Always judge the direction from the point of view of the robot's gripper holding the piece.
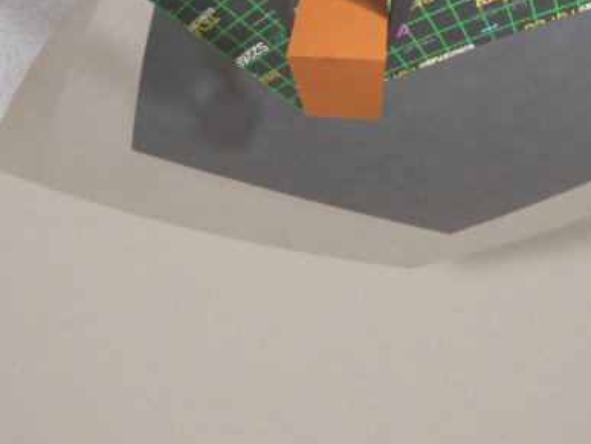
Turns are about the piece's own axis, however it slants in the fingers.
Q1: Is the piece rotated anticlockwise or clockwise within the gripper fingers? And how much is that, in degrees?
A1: 5.6° clockwise

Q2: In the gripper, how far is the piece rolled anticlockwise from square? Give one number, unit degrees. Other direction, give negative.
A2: -5.6

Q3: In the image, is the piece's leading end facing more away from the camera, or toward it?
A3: Away
